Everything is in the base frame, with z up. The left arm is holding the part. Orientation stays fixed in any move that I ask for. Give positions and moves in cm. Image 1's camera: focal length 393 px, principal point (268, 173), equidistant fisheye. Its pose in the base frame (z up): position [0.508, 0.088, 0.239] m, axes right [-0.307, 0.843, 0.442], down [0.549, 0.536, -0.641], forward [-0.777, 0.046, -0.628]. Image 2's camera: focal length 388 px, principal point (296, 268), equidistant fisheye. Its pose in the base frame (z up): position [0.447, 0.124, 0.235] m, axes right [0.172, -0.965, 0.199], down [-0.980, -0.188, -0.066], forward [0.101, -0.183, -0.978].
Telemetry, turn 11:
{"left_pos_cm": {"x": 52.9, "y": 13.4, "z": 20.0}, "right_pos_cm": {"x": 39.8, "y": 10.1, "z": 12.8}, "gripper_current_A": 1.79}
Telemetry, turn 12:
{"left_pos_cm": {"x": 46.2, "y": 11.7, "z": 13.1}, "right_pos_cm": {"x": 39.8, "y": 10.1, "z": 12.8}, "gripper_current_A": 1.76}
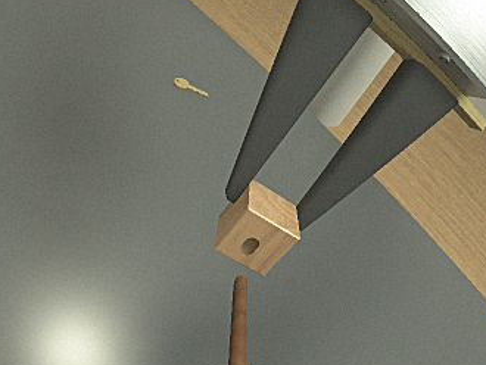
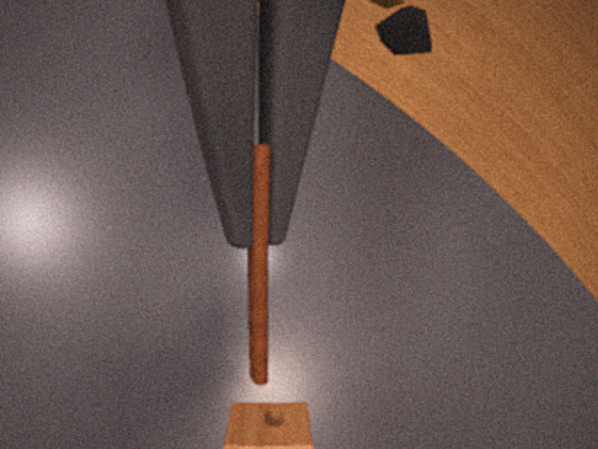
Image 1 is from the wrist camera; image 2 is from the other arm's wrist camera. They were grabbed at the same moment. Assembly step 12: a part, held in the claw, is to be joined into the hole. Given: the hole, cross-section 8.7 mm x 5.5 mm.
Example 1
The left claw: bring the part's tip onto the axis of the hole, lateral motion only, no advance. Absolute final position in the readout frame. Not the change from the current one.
{"x": 45.9, "y": 11.4, "z": 14.4}

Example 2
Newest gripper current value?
1.76 A
